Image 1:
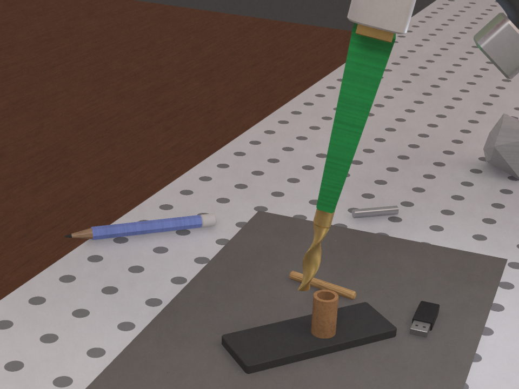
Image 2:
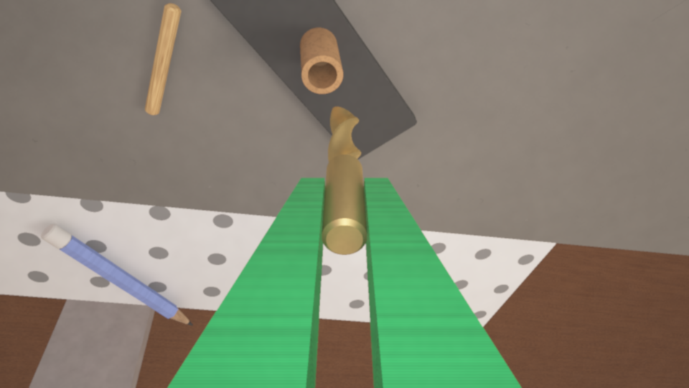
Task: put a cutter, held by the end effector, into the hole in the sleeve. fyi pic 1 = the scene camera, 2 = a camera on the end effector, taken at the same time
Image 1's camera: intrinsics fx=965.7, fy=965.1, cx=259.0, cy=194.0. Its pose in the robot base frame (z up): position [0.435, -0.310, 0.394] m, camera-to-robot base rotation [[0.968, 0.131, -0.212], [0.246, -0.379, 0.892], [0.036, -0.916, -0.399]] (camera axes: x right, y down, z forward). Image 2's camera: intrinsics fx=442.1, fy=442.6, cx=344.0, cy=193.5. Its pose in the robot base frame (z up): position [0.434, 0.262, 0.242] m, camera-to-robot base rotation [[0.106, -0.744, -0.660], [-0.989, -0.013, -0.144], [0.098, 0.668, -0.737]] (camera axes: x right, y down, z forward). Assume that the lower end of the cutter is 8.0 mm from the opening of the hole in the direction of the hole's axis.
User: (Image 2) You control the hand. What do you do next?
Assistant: Swing the cutter's rear end 4° to the right and 11° further from the camera, pivoting on its leading end. Shift the cutter 6.3 mm to the left and 15.2 mm nearer to the camera. Then guide it straight in.
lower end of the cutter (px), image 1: x=303, y=288
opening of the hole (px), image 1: x=326, y=295
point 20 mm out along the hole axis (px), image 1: x=327, y=269
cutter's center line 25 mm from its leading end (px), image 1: x=313, y=254
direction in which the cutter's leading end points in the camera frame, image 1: [-0.23, 0.92, 0.32]
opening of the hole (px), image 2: x=322, y=75
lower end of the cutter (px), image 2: x=344, y=115
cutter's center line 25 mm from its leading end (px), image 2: x=344, y=141
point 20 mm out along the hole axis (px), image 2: x=325, y=100
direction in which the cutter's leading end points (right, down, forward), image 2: [0.00, -0.53, 0.85]
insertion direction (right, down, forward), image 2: [-0.10, -0.67, 0.74]
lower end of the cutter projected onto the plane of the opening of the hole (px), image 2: x=342, y=105
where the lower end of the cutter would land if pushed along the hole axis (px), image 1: x=303, y=299
